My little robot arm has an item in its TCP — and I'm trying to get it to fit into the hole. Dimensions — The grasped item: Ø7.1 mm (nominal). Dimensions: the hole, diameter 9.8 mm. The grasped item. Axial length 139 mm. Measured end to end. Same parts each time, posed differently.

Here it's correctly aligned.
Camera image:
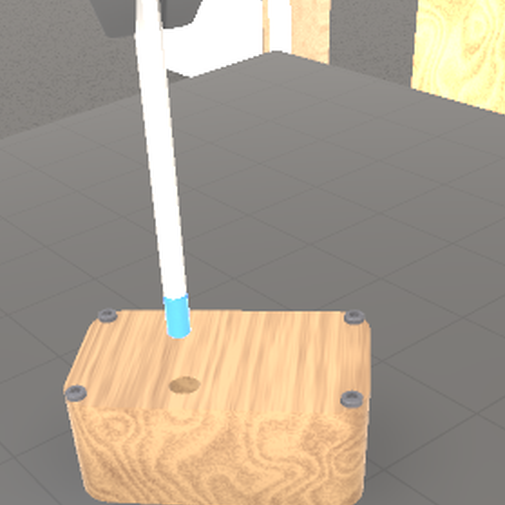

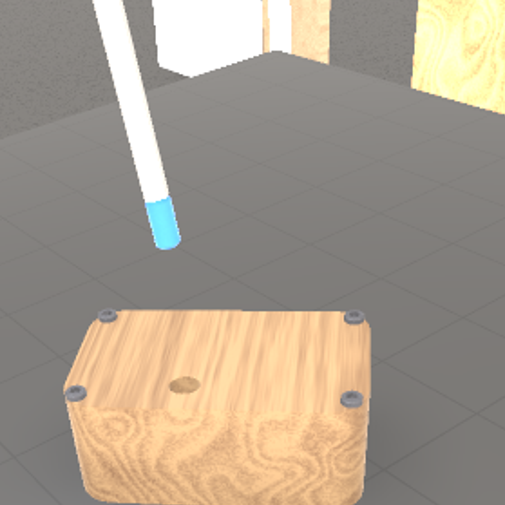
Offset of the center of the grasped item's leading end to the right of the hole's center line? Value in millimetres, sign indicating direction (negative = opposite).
-0.4

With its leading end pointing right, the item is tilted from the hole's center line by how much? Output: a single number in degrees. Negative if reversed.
8.1

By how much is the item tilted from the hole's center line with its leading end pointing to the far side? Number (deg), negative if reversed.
-6.1
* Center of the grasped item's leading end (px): (169, 245)

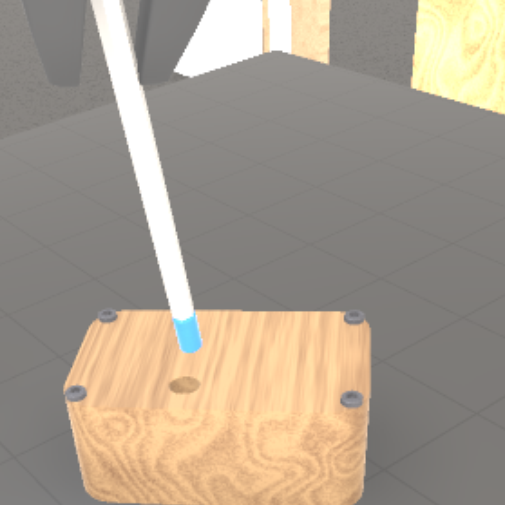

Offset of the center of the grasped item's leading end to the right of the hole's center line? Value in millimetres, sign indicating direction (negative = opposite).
3.4

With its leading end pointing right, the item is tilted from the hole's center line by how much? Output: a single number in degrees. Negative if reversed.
6.6

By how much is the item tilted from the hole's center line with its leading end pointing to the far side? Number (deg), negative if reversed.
9.1
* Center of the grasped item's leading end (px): (191, 347)

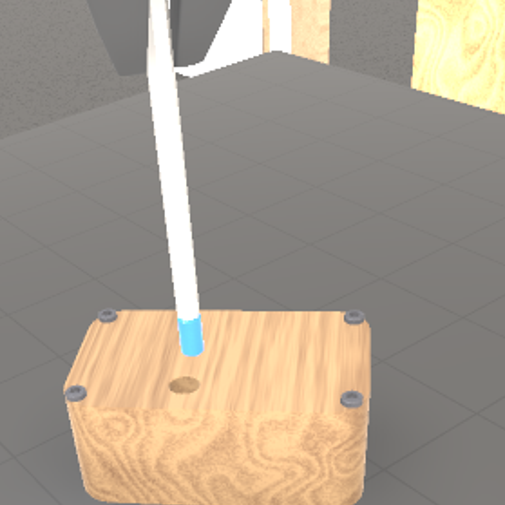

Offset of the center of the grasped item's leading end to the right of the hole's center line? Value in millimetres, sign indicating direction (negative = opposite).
3.6

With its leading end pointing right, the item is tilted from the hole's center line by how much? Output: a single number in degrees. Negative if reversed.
1.0

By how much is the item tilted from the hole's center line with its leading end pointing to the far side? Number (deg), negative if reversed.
3.4
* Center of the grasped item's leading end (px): (192, 351)

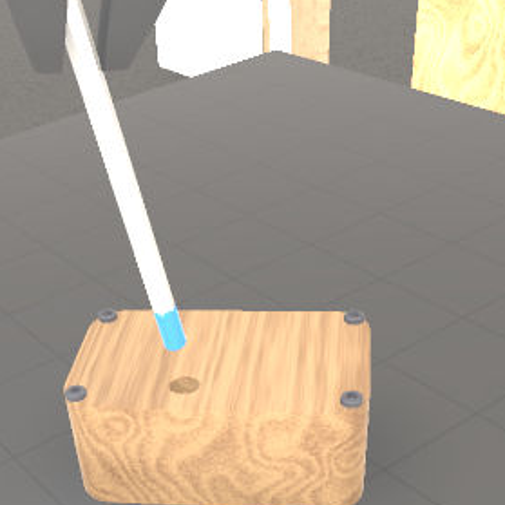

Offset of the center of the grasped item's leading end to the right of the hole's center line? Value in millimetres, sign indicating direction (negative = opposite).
-1.3

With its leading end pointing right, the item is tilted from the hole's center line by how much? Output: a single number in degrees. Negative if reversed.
10.3

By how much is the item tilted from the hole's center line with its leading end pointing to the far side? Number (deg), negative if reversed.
-1.6
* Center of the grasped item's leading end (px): (176, 346)

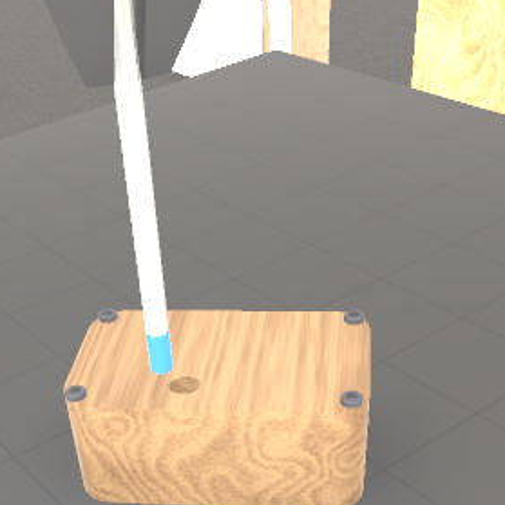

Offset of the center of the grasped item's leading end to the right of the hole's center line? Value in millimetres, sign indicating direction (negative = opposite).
-6.5

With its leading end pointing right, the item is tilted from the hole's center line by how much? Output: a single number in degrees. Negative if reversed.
0.0

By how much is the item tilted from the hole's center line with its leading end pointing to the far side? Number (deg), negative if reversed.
0.0
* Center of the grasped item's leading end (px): (162, 369)

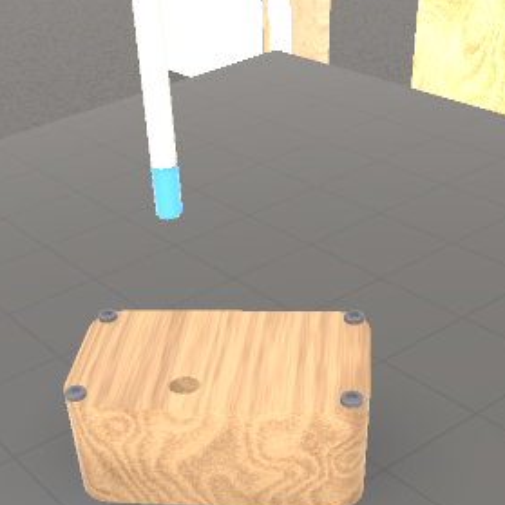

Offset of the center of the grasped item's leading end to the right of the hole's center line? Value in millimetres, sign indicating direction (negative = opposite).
0.7

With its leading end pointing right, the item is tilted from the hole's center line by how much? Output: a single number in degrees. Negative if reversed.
0.4

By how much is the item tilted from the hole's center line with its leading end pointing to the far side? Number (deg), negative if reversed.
-3.5
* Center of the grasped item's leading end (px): (169, 215)

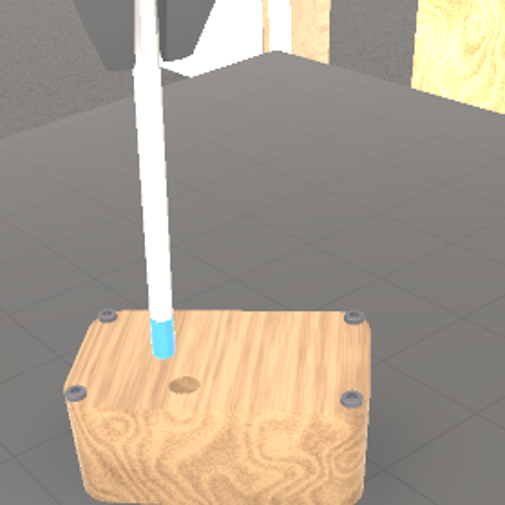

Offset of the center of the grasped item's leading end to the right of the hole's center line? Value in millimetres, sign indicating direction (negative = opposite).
-5.4

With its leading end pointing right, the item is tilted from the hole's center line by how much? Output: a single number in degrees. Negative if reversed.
-2.8

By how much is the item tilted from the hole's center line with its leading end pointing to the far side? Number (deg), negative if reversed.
1.9
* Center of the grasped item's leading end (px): (163, 354)
